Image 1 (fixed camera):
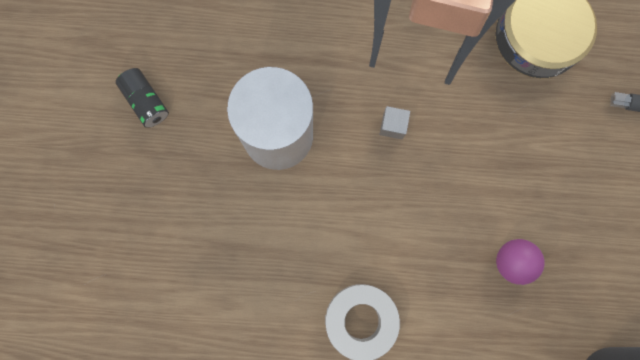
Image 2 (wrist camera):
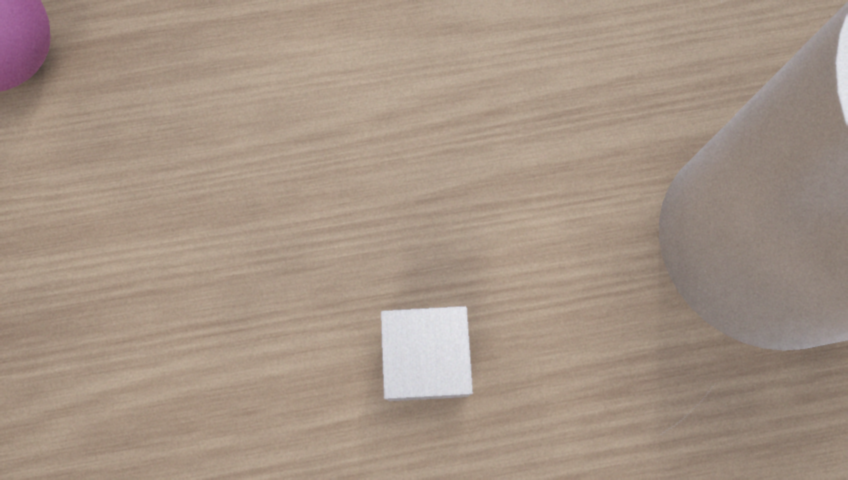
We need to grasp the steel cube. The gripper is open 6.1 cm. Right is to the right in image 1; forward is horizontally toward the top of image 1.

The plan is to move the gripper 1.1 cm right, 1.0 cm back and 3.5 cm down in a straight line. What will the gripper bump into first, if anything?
Nothing
